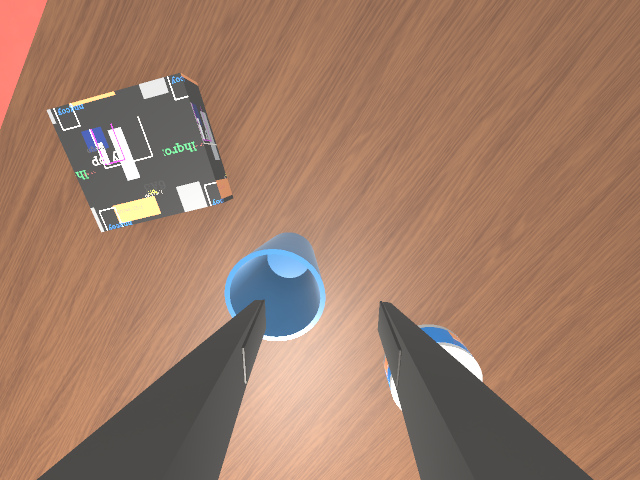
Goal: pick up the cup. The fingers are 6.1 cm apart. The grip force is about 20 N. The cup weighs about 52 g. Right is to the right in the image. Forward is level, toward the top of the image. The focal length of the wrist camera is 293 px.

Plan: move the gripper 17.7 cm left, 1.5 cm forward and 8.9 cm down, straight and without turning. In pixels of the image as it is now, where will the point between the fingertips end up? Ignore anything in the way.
(108, 242)

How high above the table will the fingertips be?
3.3 cm

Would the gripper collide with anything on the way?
Yes
